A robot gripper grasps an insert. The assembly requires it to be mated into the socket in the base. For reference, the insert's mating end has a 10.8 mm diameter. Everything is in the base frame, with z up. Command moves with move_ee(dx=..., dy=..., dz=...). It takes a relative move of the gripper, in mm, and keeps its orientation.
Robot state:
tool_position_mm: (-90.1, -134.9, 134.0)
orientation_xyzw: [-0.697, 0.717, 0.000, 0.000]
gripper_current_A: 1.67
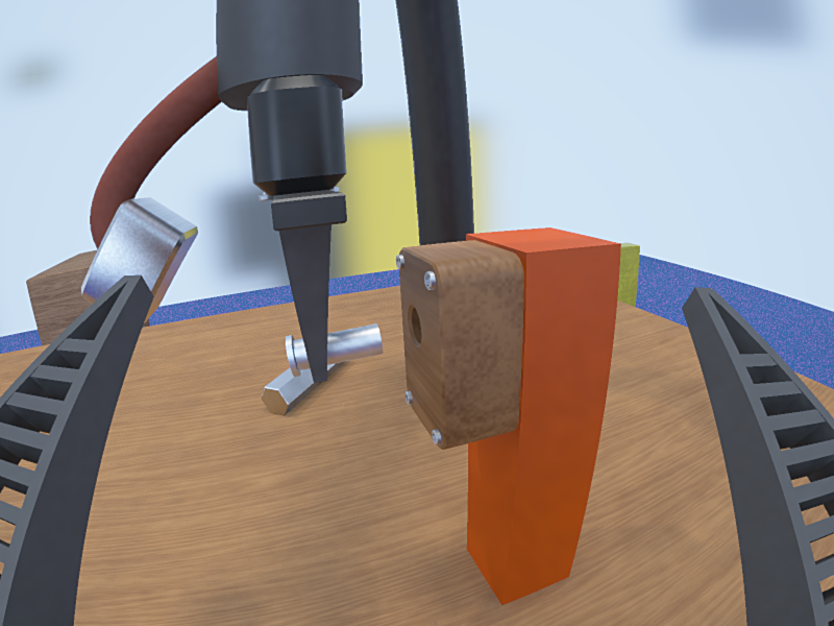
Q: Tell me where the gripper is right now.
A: (-90.1, -134.9, 134.0)
